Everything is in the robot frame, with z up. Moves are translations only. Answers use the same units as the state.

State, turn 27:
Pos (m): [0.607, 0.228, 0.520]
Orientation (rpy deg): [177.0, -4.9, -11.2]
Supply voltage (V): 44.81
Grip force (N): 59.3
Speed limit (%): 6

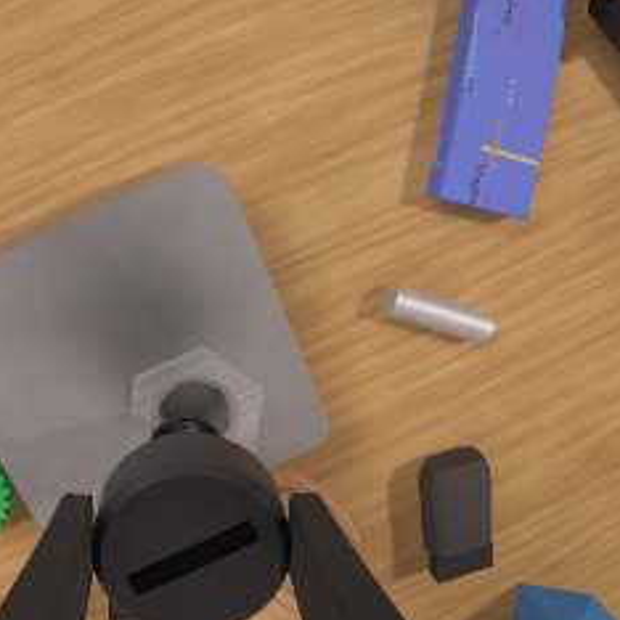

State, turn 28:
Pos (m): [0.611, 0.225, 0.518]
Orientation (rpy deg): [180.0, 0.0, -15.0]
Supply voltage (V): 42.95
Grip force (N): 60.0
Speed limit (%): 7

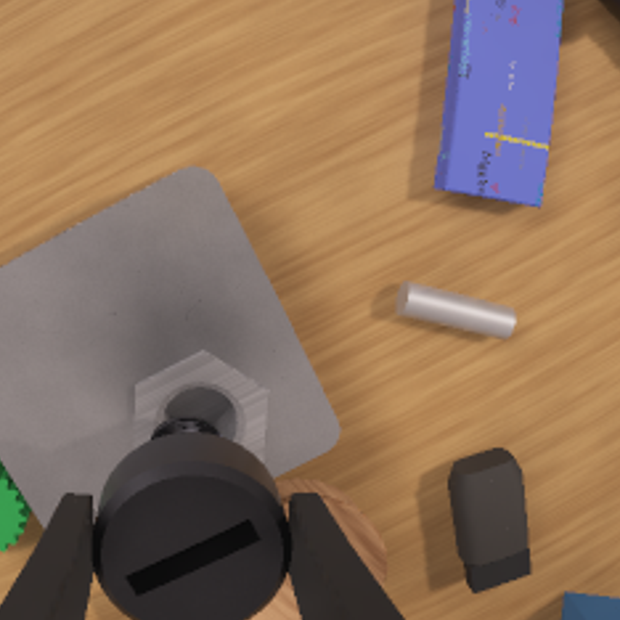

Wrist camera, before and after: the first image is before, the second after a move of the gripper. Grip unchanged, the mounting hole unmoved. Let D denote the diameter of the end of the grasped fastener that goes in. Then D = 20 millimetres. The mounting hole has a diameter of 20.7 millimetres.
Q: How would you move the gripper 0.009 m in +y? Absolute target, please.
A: [0.611, 0.234, 0.518]

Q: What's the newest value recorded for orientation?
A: [180.0, 0.0, -15.0]
